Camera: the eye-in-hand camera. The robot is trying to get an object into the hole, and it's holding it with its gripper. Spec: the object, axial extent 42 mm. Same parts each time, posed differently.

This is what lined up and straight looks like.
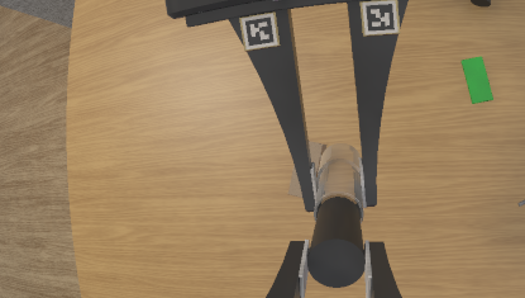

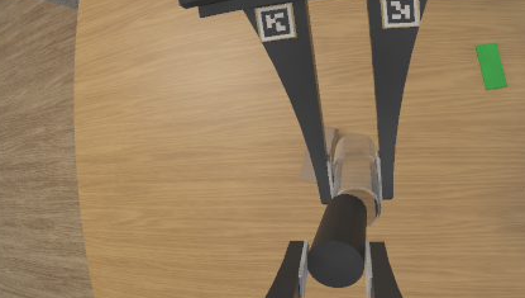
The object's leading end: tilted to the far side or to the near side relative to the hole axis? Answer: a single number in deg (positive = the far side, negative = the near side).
0
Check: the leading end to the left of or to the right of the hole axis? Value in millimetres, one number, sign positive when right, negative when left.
-4
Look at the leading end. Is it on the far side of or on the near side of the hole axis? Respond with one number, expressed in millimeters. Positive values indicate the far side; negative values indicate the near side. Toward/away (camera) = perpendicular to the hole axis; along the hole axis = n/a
+1
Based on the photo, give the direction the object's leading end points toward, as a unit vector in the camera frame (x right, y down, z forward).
[0.13, -0.47, 0.87]
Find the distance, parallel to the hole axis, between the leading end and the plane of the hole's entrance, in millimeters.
1 mm

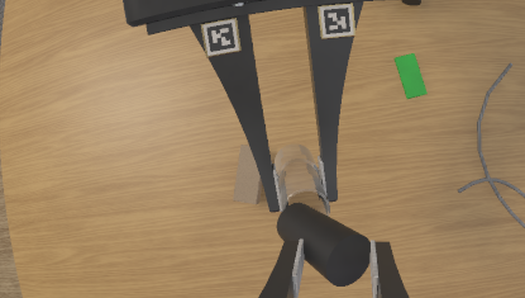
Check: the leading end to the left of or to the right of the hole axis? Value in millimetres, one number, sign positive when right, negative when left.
-6
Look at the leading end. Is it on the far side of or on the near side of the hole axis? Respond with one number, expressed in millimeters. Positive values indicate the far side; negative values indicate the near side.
-2
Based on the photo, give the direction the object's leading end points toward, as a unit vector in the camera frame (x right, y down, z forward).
[-0.58, -0.32, 0.75]
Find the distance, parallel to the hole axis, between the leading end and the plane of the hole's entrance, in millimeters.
12 mm

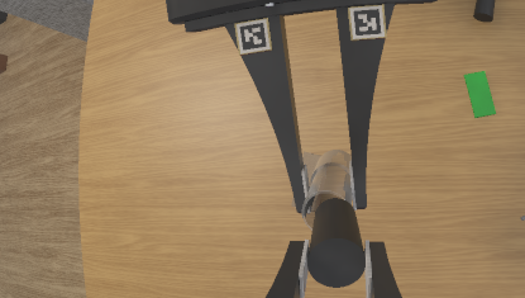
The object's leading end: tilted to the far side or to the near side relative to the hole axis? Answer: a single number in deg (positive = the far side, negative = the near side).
-1
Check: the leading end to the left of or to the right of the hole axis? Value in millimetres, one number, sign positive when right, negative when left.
+5
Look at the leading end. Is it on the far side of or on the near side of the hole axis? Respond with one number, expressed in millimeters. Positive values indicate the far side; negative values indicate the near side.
-1
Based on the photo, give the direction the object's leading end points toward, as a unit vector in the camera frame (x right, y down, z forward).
[-0.01, -0.40, 0.92]
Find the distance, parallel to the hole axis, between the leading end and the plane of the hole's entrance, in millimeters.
4 mm

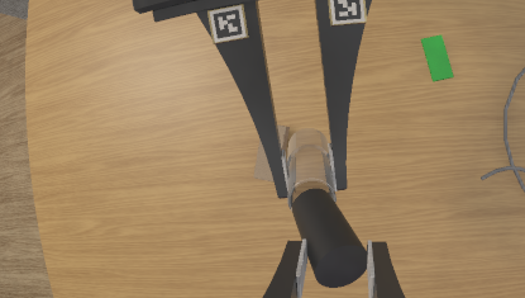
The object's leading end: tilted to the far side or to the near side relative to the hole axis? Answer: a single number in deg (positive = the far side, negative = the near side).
-8
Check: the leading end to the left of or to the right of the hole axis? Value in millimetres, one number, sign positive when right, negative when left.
0
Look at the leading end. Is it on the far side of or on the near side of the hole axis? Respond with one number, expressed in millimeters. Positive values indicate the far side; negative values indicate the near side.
-3
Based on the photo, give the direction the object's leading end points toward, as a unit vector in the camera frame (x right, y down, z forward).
[-0.32, -0.56, 0.76]
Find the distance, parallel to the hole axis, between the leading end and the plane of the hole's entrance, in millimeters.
10 mm

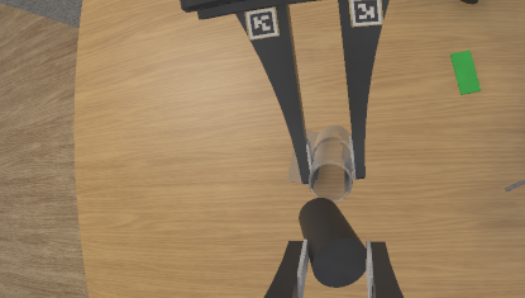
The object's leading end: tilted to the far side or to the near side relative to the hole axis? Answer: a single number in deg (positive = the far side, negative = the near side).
+2
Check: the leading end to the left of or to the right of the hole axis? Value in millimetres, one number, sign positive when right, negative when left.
-4
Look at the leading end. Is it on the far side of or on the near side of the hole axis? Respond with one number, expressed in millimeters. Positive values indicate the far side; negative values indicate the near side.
+5
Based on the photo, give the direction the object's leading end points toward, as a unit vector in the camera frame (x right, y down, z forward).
[-0.24, -0.41, 0.88]
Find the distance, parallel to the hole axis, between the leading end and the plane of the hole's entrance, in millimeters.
31 mm

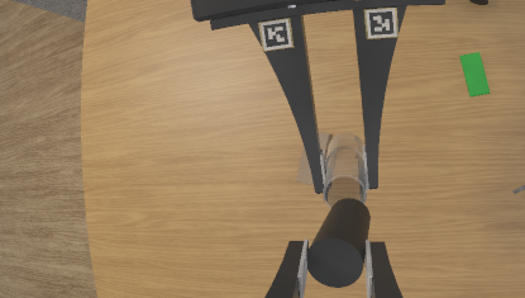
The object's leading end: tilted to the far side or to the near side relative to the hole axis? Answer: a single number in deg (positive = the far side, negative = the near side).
+2
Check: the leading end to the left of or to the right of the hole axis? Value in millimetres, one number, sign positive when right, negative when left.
+3
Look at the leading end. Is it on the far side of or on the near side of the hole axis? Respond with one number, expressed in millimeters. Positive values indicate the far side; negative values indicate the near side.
-3
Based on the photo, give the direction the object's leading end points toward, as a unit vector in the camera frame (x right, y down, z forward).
[0.18, -0.40, 0.90]
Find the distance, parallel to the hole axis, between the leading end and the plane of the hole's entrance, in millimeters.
30 mm
